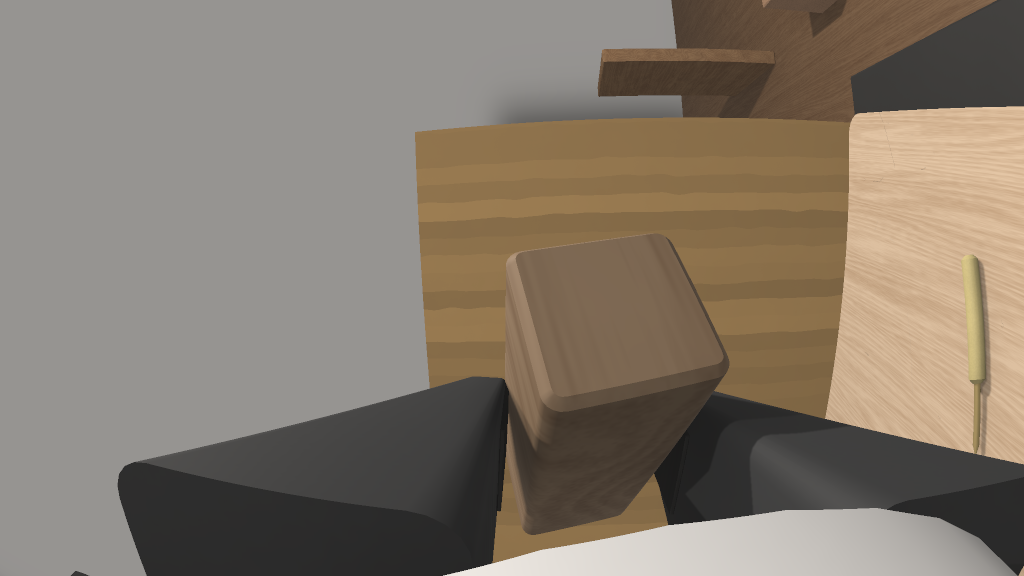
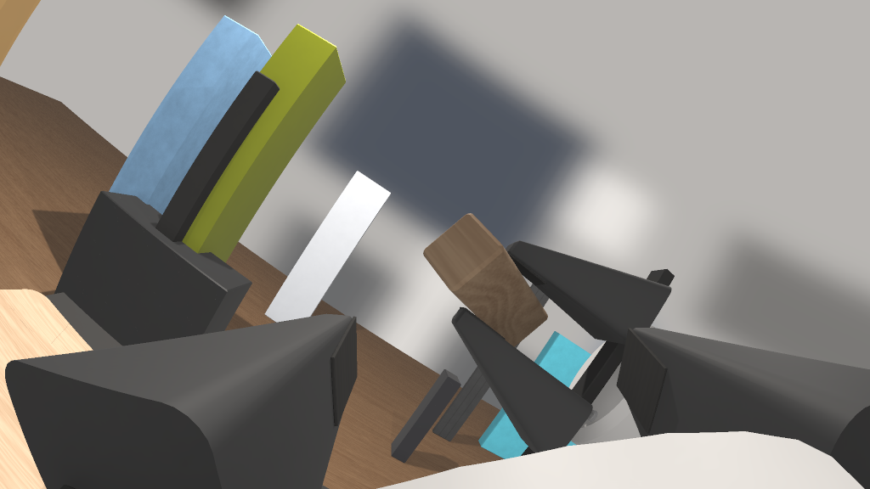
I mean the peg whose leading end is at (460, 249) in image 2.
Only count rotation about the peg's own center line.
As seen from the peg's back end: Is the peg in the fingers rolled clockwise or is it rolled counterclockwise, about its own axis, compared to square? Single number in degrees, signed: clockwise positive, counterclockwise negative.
-15
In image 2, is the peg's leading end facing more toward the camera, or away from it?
toward
